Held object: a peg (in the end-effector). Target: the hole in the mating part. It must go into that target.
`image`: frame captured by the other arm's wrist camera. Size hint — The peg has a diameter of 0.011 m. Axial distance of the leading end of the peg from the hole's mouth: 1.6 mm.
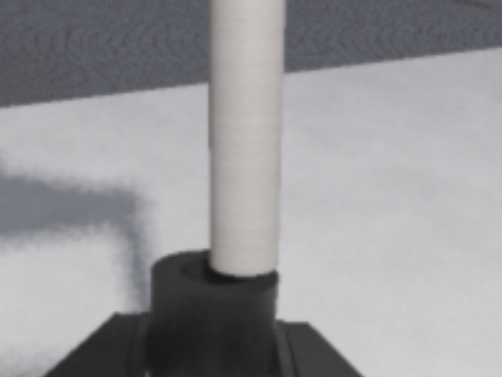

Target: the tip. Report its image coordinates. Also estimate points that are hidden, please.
(243, 262)
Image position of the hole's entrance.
(215, 271)
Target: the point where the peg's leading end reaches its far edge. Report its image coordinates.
(244, 250)
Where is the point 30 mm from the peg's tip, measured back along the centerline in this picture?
(245, 71)
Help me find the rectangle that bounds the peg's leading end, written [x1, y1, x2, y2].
[209, 250, 278, 275]
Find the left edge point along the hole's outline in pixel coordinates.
(180, 268)
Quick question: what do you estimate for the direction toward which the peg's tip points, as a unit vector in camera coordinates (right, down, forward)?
[0.01, 0.97, 0.25]
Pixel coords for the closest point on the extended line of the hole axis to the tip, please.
(215, 261)
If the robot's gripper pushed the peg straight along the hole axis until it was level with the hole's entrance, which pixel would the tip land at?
(243, 271)
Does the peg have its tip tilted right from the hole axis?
yes
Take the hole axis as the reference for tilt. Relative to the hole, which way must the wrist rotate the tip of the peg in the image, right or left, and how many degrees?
Left, 3.1 degrees
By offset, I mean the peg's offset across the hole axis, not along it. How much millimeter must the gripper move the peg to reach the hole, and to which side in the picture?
4.5 mm to the left
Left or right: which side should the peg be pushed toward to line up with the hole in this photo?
left
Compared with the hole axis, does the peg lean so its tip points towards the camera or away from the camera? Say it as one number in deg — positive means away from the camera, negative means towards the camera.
-0.1
